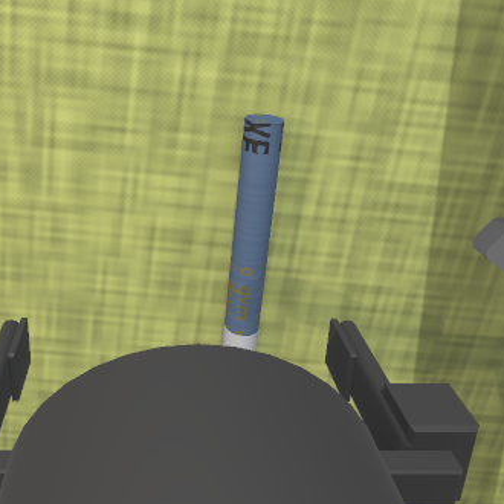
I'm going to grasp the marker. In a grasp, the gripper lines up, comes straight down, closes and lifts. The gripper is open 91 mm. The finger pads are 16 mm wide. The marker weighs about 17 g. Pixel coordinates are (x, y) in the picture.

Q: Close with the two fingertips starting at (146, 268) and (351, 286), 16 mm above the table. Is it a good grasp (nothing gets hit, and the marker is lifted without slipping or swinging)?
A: No
